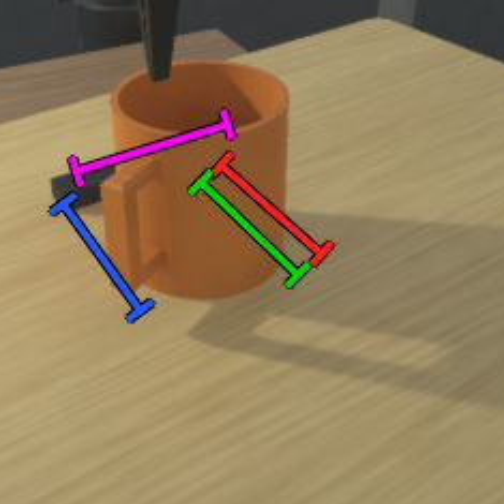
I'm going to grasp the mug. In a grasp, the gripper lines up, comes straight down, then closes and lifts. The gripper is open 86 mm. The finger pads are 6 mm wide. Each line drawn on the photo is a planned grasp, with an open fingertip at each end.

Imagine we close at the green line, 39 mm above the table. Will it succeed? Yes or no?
Yes
